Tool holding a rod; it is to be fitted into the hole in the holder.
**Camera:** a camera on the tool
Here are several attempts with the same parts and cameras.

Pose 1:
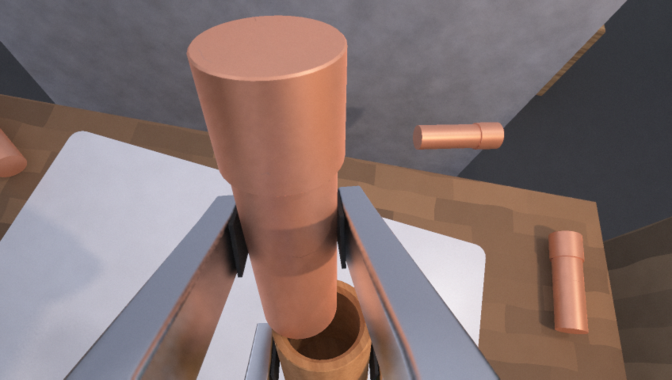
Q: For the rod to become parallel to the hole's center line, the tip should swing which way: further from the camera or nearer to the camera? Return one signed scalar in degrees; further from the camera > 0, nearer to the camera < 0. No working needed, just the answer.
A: -1
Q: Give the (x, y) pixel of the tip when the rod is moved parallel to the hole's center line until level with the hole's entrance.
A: (300, 305)
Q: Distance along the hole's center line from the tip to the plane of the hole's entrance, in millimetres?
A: 1 mm

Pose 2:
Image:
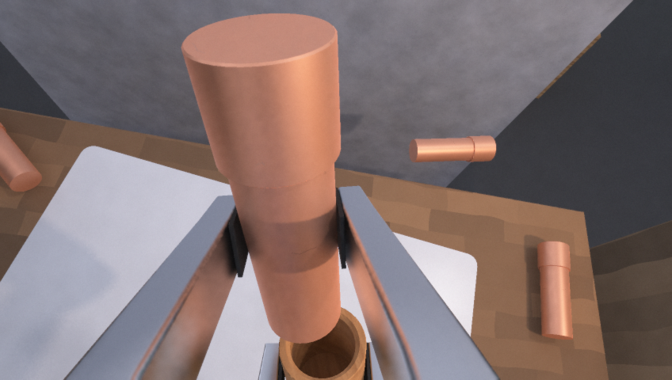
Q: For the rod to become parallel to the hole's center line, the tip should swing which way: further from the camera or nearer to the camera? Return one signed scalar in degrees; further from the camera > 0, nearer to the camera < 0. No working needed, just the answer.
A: 3
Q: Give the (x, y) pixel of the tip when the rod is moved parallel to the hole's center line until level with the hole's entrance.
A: (308, 341)
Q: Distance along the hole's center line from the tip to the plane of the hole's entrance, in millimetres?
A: 32 mm

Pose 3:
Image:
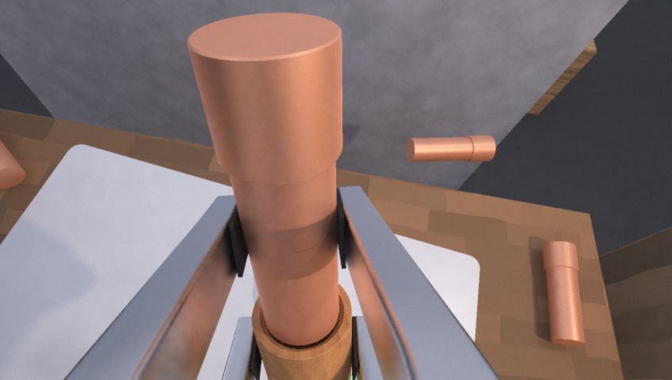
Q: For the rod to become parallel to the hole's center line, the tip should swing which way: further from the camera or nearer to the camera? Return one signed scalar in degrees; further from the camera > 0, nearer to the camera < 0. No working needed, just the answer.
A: 1
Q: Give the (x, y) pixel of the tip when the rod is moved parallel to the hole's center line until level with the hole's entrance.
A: (302, 310)
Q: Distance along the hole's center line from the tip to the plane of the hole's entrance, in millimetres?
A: 0 mm

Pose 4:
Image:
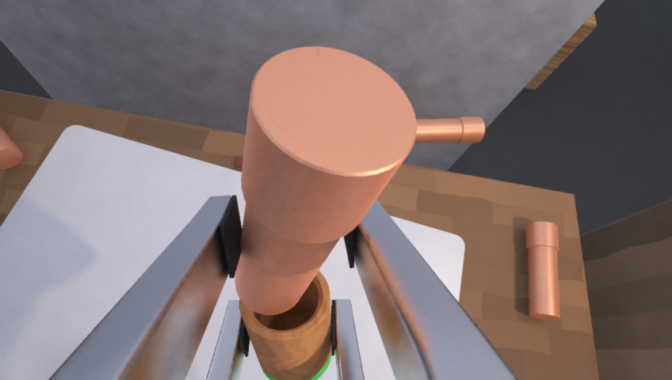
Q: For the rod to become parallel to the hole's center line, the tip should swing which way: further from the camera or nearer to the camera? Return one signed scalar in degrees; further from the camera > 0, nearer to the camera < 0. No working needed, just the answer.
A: -18
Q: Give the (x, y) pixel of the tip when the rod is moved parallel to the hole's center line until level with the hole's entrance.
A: (273, 292)
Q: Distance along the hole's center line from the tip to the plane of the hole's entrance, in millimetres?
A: 11 mm

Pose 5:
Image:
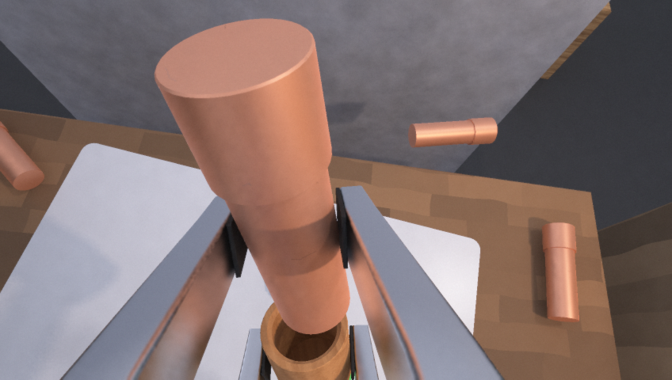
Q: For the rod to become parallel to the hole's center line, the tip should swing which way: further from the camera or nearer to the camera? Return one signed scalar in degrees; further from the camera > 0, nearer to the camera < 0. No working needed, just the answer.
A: -1
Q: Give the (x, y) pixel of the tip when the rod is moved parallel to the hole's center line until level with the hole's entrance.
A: (319, 324)
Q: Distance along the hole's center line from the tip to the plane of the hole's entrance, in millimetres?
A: 24 mm

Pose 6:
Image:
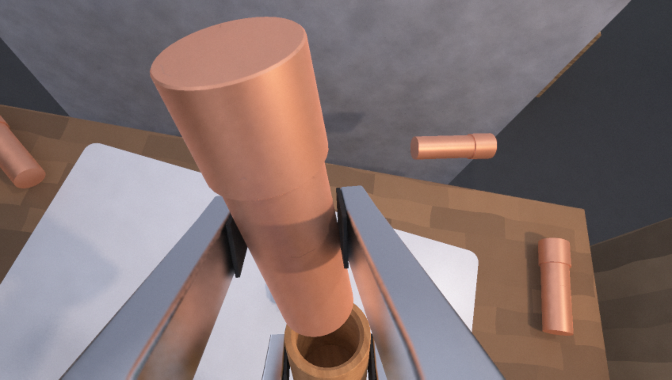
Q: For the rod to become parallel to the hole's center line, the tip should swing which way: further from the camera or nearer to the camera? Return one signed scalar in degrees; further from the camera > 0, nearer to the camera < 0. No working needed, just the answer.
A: 0
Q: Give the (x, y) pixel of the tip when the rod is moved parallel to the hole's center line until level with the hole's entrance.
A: (320, 334)
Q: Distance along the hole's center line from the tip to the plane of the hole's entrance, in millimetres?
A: 31 mm

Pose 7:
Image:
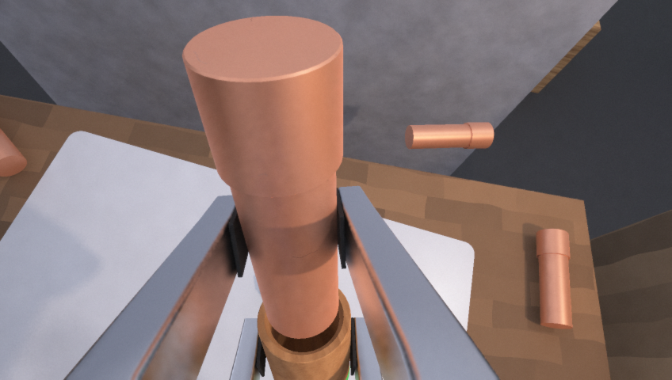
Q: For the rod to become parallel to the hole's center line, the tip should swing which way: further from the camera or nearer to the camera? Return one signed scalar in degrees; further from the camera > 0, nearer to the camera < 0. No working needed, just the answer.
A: 0
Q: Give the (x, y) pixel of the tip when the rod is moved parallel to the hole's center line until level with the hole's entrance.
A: (304, 315)
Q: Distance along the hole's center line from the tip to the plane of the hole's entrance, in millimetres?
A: 10 mm

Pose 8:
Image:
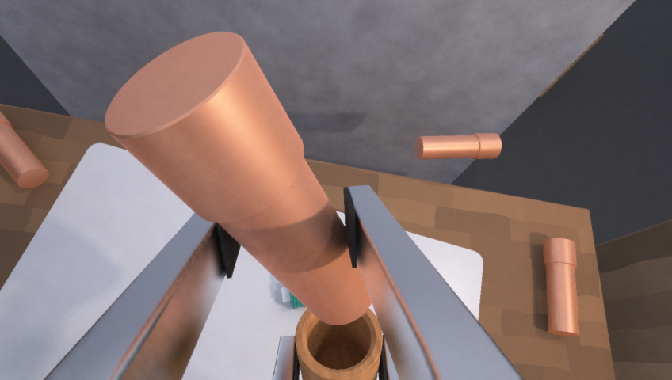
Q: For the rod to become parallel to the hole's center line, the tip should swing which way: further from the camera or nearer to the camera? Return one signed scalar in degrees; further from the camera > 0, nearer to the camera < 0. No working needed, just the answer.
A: -7
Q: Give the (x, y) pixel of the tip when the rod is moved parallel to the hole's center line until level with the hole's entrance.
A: (341, 323)
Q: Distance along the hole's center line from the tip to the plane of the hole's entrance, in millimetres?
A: 31 mm
